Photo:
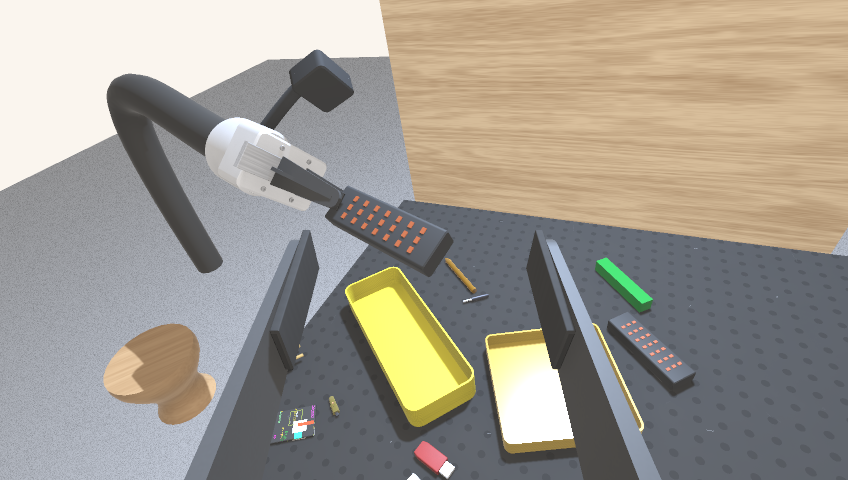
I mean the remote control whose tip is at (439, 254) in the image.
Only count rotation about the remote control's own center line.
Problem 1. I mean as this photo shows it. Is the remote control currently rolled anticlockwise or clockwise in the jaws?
clockwise
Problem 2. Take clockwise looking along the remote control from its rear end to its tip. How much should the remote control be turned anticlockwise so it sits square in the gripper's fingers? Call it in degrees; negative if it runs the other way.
-16.0
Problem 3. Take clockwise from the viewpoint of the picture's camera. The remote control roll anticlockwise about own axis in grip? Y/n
no
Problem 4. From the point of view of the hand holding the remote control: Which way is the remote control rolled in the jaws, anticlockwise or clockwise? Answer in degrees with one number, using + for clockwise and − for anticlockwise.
-16.0
